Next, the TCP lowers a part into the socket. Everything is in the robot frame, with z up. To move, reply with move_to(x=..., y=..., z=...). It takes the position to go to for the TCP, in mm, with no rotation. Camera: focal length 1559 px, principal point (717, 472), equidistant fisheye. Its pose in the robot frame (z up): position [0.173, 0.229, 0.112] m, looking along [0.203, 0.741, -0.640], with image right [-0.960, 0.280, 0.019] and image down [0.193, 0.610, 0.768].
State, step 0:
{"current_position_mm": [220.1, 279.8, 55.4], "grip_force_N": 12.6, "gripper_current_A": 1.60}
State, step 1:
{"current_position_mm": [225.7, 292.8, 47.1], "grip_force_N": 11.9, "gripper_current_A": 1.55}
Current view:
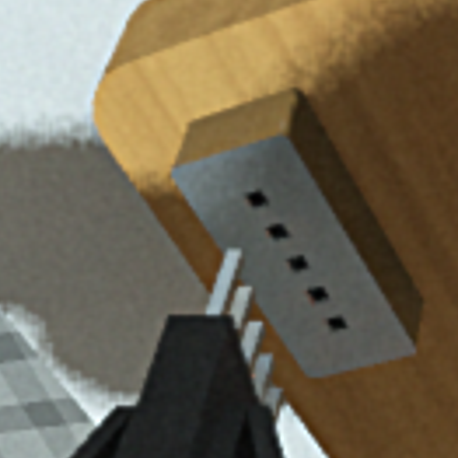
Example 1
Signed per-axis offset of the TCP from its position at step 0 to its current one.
[5.6, 13.0, -8.3]
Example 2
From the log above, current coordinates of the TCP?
[225.7, 292.8, 47.1]
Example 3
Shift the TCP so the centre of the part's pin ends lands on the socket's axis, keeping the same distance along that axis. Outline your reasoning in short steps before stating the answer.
Now at [225.7, 292.8, 47.1]
Move by [0.2, 3.3, 0.0]
x: 225.7 + 0.2 = 225.9
y: 292.8 + 3.3 = 296.1
z: 47.1 + 0.0 = 47.1
=> move_to(x=225.9, y=296.1, z=47.1)
